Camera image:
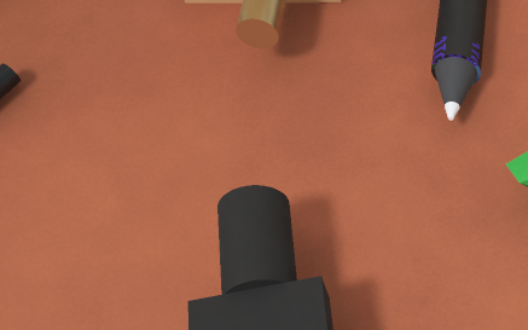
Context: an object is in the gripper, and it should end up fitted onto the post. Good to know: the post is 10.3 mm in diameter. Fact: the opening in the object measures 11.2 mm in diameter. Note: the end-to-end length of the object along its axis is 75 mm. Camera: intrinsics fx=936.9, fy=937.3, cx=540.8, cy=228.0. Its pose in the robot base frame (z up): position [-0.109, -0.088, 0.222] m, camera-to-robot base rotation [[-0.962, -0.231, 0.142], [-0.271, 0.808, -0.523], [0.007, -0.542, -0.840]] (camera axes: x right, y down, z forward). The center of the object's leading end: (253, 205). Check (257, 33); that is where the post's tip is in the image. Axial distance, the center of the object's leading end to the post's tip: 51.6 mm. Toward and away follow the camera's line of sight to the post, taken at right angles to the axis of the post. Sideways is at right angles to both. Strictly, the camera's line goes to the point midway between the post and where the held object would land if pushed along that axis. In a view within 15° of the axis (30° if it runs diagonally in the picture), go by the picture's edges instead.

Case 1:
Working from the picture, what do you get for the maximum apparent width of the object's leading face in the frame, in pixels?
72 px

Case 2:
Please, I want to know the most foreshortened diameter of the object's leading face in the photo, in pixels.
41 px

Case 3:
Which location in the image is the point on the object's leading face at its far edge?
(249, 225)

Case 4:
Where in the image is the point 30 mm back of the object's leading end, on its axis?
(262, 323)

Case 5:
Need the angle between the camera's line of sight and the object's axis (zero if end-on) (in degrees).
53.8°

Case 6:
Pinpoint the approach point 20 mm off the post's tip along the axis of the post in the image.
(244, 95)

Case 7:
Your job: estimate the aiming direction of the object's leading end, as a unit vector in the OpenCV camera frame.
[-0.22, -0.82, 0.53]

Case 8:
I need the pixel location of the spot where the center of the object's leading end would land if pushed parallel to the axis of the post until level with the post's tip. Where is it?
(286, 34)

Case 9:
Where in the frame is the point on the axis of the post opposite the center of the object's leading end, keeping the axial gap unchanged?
(220, 204)

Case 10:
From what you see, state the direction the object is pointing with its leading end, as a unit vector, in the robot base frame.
[0.48, -0.88, 0.00]

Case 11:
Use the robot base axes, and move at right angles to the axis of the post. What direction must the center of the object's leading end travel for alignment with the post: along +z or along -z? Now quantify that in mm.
+z, 0.3 mm

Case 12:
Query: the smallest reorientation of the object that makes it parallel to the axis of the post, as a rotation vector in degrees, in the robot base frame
[0, 0, -12]

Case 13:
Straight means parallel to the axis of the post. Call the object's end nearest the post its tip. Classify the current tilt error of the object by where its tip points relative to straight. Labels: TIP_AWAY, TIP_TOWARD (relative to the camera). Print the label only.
TIP_AWAY

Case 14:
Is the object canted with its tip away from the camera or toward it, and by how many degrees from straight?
Tip away from the camera, 4.6°

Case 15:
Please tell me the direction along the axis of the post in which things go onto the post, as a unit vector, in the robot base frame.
[0.28, -0.96, 0.00]

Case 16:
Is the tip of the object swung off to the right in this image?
No.

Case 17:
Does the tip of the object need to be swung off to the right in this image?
Yes.
